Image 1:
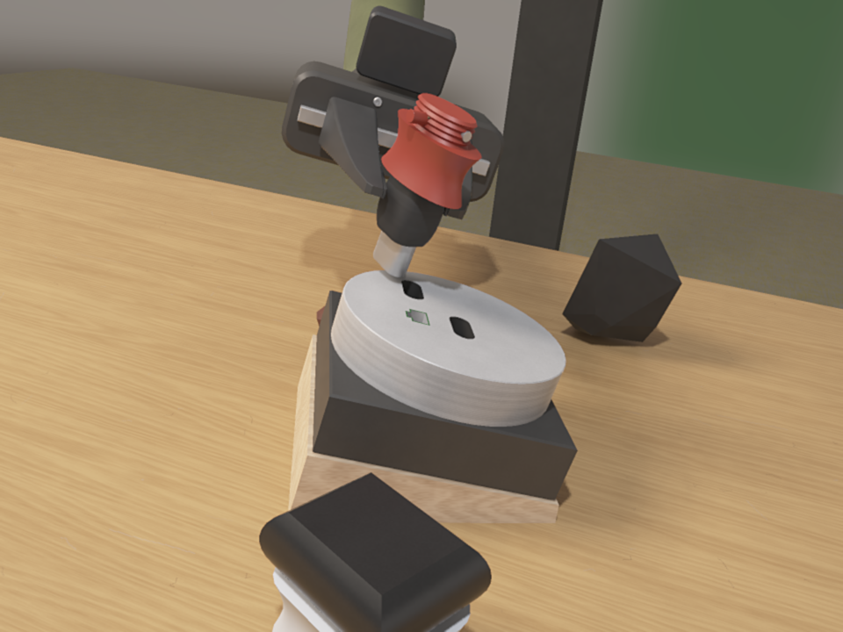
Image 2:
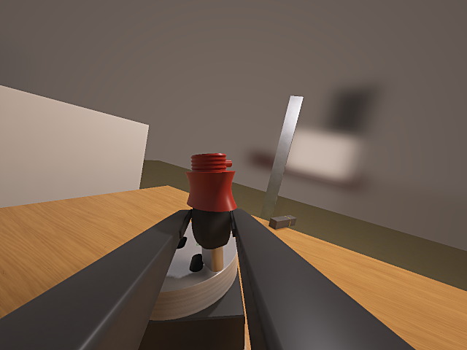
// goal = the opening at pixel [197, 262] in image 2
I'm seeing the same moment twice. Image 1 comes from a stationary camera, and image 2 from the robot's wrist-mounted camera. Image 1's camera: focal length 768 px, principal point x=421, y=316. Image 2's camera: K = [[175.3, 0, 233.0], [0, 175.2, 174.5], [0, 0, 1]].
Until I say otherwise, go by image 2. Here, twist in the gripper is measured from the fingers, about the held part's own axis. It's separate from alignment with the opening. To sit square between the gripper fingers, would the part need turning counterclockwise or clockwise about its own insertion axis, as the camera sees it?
Clockwise

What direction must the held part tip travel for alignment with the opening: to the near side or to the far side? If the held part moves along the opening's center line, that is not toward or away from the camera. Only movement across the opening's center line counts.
Far side

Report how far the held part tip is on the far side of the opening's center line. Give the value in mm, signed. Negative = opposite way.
-12.0

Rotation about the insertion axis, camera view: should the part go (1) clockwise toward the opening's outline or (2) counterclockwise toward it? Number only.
1

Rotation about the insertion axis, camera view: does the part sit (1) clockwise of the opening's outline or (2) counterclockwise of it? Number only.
2

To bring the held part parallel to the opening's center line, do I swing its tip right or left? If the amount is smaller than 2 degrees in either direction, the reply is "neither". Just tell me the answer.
neither

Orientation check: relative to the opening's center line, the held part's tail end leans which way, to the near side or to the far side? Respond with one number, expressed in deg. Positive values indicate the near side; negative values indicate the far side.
-6

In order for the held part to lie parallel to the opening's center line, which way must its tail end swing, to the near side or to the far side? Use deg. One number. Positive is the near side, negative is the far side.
6

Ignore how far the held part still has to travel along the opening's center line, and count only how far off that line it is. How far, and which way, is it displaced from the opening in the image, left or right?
11.8 mm right

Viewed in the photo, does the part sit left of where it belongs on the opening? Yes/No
No

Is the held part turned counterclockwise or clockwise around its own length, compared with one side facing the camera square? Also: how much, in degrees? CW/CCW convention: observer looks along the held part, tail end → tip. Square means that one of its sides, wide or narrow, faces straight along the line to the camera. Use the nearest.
Counterclockwise, 26 degrees

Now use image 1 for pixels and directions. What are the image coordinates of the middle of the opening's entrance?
x=412, y=289

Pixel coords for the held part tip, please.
x=388, y=265

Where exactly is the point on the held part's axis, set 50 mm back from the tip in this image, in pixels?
x=423, y=173

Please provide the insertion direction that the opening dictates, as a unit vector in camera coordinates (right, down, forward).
[-0.30, 0.88, 0.37]

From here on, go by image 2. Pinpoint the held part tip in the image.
x=212, y=264

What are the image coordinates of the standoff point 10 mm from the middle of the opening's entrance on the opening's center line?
x=196, y=250

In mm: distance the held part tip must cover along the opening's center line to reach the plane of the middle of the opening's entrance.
5.2 mm

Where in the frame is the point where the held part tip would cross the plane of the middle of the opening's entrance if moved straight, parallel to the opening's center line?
x=212, y=270

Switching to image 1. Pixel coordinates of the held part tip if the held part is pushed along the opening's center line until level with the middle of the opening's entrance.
x=385, y=275
